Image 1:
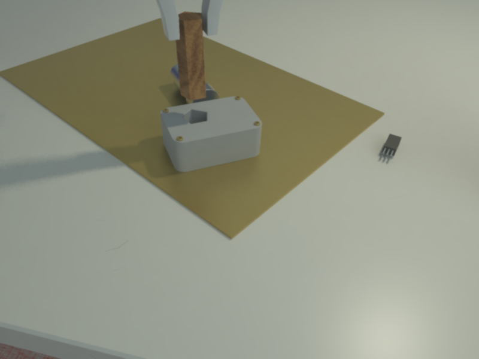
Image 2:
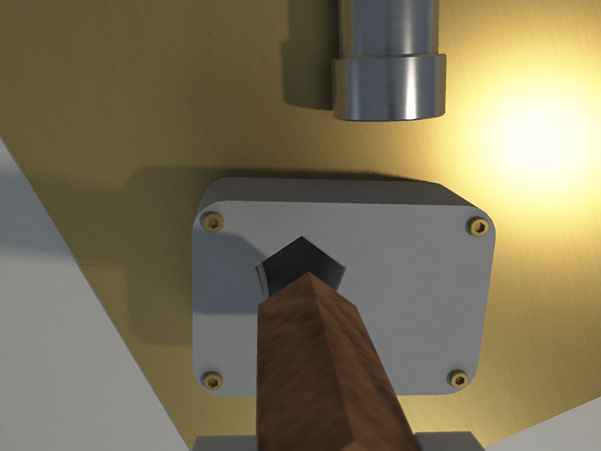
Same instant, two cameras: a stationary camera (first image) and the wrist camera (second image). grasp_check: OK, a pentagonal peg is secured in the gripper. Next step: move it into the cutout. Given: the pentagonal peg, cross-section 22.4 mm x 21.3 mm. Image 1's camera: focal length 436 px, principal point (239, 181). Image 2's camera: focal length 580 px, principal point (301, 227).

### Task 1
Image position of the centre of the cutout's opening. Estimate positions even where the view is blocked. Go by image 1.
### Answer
(195, 116)
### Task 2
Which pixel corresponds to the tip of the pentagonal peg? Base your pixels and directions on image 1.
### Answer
(194, 94)
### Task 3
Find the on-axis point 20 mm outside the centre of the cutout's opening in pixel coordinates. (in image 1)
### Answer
(194, 96)
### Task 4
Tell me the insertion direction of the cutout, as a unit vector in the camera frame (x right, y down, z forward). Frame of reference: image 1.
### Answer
[-0.04, 0.75, 0.66]
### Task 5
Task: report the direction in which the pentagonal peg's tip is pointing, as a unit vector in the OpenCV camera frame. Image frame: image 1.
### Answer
[0.00, 0.78, 0.63]
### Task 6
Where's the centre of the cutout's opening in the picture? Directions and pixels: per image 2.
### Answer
(299, 281)
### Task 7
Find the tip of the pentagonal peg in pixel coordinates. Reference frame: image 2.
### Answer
(306, 320)
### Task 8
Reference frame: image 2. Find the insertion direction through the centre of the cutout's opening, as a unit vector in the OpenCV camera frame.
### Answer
[-0.09, -0.27, 0.96]
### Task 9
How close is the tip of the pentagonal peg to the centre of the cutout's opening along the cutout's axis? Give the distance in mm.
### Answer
22.6 mm
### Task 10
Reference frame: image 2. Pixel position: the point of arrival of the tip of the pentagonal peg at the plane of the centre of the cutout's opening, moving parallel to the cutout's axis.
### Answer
(298, 284)
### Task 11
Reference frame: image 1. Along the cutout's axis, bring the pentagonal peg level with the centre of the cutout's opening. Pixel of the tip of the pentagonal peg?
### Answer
(195, 116)
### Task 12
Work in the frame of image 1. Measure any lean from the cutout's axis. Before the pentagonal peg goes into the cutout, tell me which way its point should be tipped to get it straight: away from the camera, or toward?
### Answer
Away
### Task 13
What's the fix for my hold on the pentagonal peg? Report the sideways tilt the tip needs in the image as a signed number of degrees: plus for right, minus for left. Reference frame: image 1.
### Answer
-2°
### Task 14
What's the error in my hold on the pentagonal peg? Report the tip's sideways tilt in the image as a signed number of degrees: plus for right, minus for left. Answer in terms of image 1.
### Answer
2°
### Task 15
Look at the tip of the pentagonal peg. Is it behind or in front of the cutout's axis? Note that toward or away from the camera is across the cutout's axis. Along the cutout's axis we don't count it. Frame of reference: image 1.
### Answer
in front
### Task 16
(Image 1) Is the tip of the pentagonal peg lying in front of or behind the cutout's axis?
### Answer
in front
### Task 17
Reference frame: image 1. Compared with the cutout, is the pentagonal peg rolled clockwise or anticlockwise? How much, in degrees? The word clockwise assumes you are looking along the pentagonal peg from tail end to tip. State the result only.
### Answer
0°
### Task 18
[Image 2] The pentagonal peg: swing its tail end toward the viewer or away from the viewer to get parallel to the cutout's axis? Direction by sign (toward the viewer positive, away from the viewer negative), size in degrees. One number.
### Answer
-3
